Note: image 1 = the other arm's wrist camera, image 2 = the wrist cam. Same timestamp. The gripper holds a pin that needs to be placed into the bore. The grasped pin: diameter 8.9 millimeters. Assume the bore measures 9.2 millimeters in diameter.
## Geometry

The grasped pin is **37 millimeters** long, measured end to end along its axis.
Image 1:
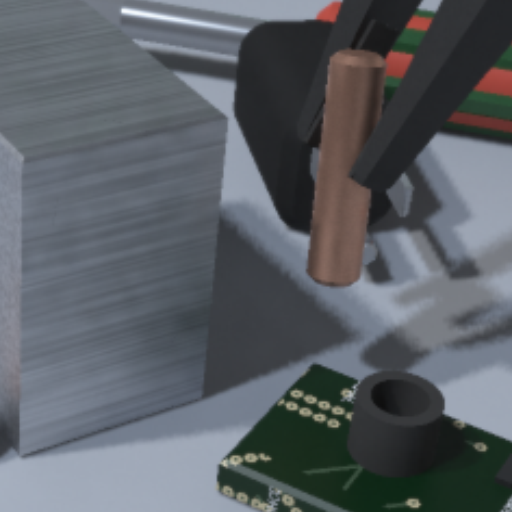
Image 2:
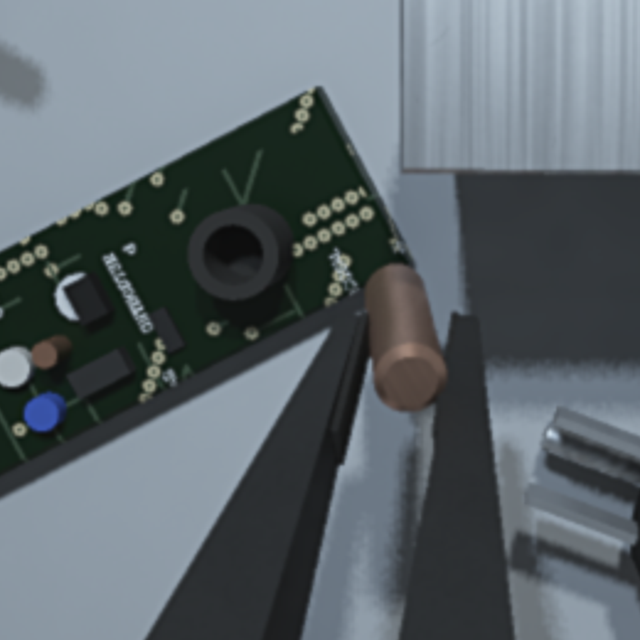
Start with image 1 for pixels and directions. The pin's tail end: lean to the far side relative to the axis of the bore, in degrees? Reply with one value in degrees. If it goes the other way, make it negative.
+15
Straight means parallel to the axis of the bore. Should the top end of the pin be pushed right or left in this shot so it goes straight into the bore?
Right.
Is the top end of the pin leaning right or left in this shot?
Left.
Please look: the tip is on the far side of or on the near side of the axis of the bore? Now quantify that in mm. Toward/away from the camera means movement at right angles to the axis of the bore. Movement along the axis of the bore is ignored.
21.8 mm to the far side
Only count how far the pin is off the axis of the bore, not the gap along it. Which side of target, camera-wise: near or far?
Far.
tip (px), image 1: (332, 280)
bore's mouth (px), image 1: (400, 397)
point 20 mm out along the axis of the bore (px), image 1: (420, 289)
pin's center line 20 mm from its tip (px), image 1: (346, 161)
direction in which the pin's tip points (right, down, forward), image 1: [-0.09, 0.93, 0.35]
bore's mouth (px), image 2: (233, 254)
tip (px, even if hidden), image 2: (395, 291)
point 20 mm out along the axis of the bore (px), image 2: (190, 273)
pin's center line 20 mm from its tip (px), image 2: (402, 335)
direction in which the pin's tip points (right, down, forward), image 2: [-0.21, -0.19, 0.96]
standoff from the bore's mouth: 4.8 mm
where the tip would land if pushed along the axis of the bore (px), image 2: (400, 286)
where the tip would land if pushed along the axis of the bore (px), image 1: (328, 305)
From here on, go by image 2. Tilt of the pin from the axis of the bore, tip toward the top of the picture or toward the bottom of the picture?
up
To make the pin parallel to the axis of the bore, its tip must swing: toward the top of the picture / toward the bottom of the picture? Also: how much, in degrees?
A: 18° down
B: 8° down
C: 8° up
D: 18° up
B
